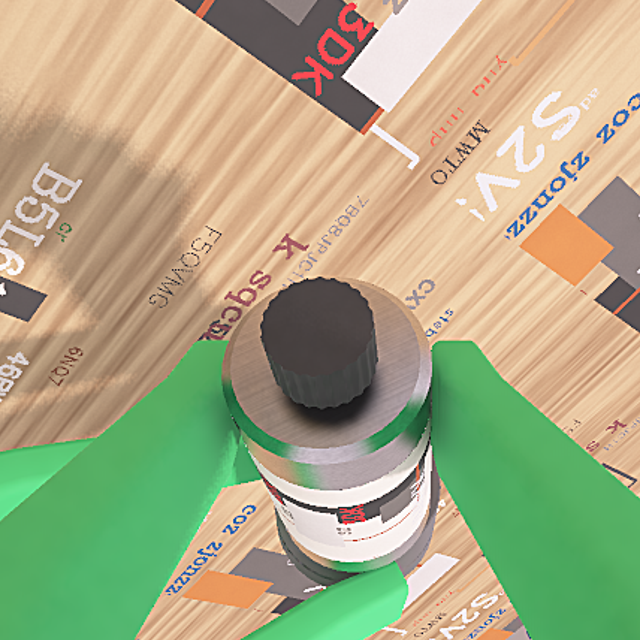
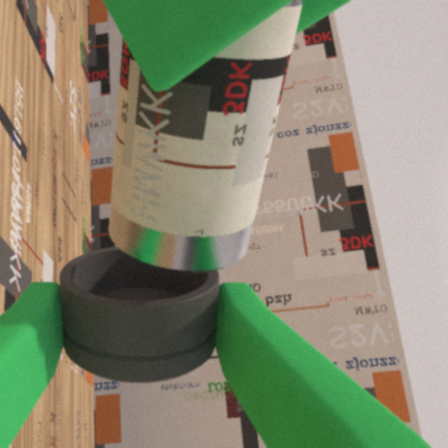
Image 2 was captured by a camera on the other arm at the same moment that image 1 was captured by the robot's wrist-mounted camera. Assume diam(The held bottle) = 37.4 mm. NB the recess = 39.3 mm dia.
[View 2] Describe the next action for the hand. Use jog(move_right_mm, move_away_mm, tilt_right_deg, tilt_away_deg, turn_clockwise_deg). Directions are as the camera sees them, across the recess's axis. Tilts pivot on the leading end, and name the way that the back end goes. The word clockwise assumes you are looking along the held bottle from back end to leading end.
jog(-10.4, 5.1, -6, 8, 0)
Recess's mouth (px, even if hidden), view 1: (356, 480)
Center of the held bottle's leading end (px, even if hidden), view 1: (355, 500)
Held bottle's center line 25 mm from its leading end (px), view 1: (347, 464)
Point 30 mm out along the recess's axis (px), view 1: (358, 420)
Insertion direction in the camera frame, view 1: [0.01, 0.58, 0.81]
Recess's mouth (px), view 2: (139, 271)
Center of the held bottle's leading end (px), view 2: (177, 241)
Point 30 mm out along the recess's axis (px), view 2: (139, 166)
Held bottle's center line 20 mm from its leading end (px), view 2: (187, 170)
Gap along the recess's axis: 11 mm
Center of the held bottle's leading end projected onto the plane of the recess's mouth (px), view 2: (176, 279)
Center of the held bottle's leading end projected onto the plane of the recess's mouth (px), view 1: (354, 519)
